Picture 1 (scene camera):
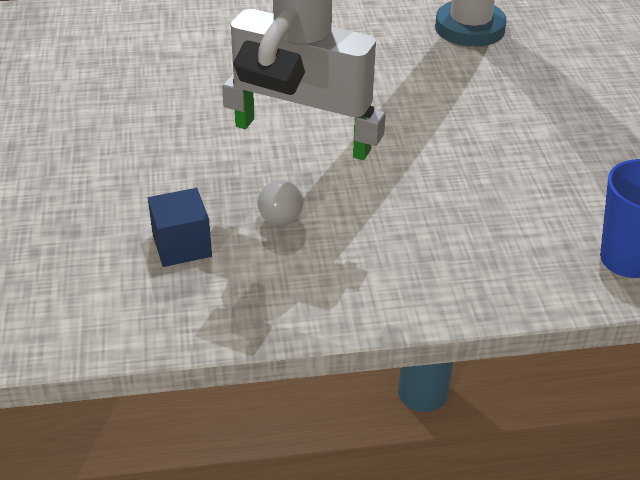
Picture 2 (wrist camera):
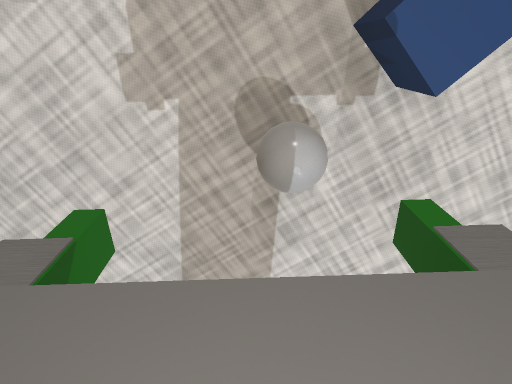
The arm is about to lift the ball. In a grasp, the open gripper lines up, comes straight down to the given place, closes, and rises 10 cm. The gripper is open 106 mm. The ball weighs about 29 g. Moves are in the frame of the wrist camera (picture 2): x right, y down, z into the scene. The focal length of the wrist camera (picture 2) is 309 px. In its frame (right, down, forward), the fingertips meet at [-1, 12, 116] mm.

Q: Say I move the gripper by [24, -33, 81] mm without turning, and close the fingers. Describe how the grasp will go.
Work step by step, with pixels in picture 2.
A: Open fingertips: [208, 161] and [375, 156]
Their height above the table: 23 mm
Way in: clear.
The fingers overlap it by 22 mm from their tips.
Width at the pads: 44 mm
Once gripped, the pads press on it about 10° from head-on.
Weight: about 29 g
Center of mass: [291, 157], 1 mm horizontally from the middle of where it's gripped
The pads can hold that.
Answer: It's held firmly, and lifts cleanly.

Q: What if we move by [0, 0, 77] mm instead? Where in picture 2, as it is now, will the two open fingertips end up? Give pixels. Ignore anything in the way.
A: [169, 214] and [339, 209]

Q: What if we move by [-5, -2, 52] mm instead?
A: [148, 213] and [343, 207]

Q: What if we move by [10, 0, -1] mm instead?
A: [136, 229] and [421, 220]

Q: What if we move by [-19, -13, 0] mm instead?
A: [60, 195] and [344, 186]

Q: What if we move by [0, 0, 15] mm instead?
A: [128, 224] and [378, 217]

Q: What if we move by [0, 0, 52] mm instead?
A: [156, 217] and [352, 211]
